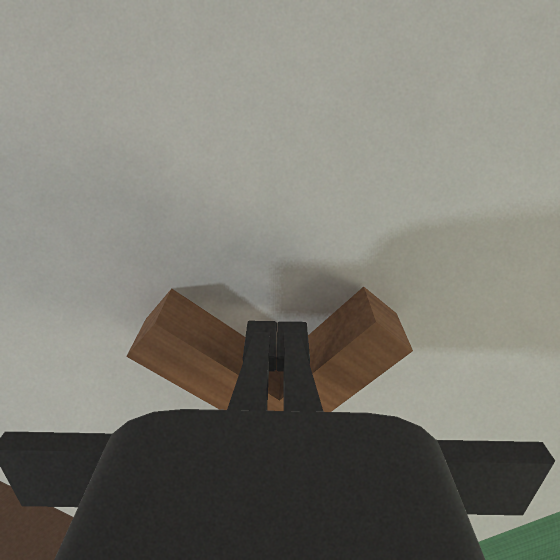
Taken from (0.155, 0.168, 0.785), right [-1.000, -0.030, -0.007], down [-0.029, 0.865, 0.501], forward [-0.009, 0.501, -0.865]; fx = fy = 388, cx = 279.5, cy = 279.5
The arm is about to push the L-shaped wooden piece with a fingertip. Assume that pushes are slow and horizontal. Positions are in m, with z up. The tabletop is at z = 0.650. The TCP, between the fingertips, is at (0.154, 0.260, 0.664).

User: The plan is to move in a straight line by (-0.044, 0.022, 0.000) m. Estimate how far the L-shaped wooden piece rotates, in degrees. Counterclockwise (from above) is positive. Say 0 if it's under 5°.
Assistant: -34

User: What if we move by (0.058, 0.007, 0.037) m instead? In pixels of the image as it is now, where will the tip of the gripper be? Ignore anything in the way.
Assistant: (88, 410)

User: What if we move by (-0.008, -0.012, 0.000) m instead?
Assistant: (298, 302)

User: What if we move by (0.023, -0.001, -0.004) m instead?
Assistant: (218, 318)
